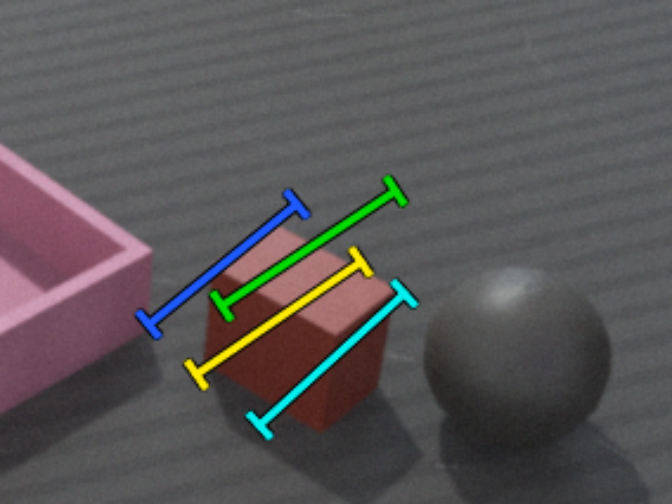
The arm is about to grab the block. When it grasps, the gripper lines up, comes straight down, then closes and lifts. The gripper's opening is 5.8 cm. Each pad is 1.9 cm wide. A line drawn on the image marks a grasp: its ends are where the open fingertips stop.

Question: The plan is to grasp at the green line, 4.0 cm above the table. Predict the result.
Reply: The fingers miss it, and close on air.
